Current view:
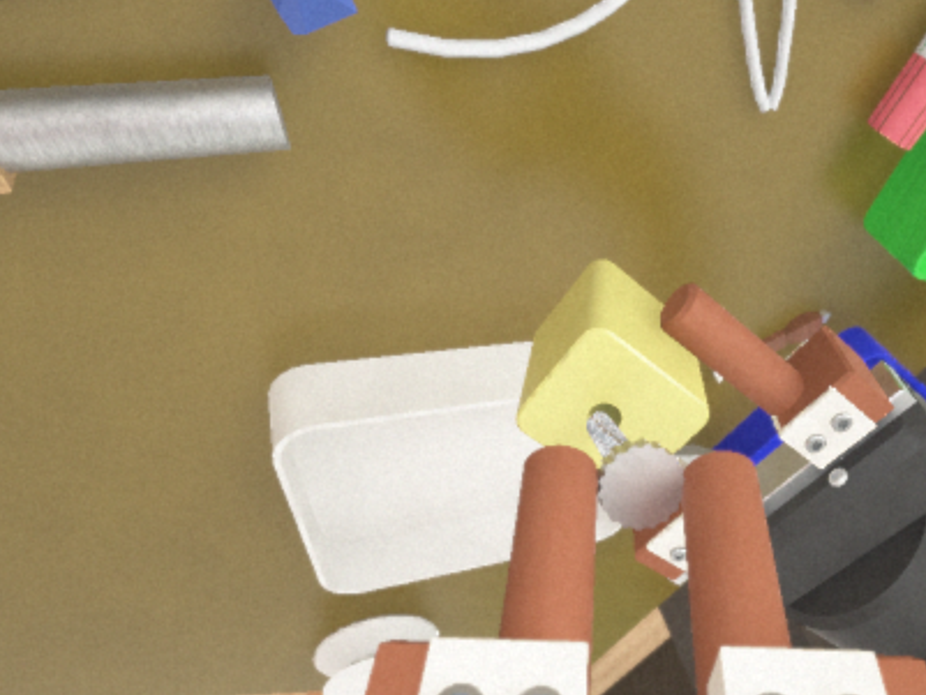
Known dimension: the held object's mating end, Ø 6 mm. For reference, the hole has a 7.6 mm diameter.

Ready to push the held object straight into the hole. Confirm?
Not yet. Tilt the held object's rear end 10.6 deg left and 18.4 deg to the far side, pivoting on its leading end. Move the held object 1.1 mm right and 1.1 mm to the near side. Then guide it straight in.
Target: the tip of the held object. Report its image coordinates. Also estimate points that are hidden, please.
[599, 425]
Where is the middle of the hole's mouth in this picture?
[604, 418]
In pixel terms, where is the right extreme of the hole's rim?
[621, 418]
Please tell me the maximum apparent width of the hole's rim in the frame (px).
35
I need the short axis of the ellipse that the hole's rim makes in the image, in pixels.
30
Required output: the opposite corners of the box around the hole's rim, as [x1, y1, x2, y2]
[587, 403, 621, 432]
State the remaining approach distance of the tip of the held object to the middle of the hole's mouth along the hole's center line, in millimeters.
1.1 mm
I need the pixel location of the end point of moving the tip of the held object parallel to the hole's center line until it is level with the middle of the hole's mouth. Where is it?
[599, 422]
